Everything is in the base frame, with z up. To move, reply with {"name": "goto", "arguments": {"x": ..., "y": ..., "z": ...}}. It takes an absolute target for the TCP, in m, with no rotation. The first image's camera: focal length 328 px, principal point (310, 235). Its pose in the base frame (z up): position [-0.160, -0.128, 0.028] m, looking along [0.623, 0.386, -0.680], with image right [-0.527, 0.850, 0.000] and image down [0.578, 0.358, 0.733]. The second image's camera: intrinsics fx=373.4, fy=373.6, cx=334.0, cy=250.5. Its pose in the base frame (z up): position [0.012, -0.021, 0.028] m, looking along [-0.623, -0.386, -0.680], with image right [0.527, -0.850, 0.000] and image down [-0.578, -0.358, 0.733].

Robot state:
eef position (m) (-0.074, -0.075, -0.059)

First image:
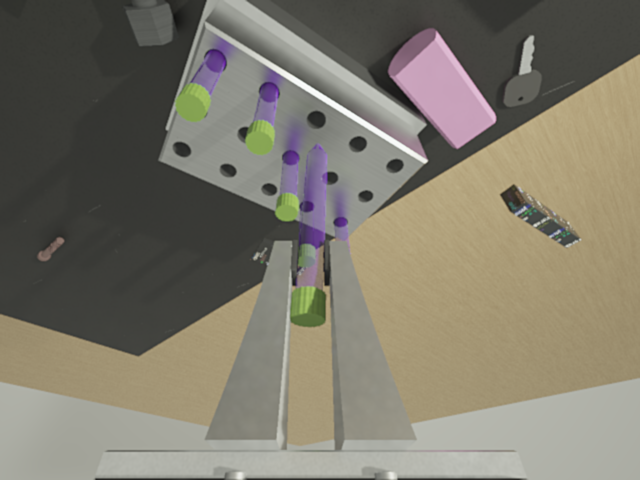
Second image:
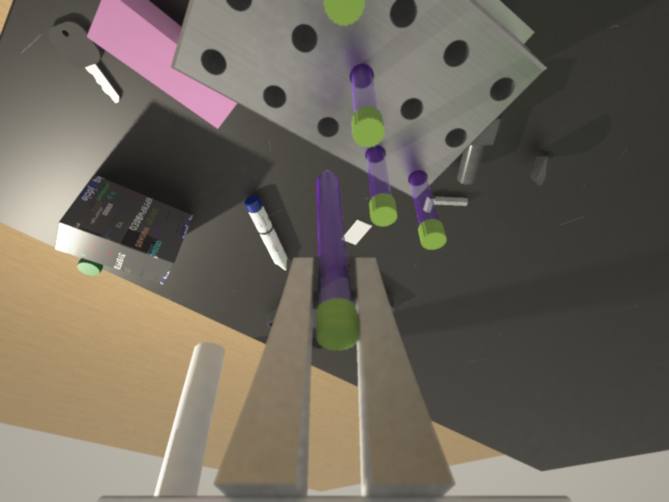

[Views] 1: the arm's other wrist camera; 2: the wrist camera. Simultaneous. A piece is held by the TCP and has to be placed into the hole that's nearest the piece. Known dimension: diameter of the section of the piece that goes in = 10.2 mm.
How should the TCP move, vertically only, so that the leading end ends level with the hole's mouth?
{"name": "goto", "arguments": {"x": -0.074, "y": -0.075, "z": -0.094}}

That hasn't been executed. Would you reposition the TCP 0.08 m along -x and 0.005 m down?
{"name": "goto", "arguments": {"x": -0.154, "y": -0.075, "z": -0.064}}
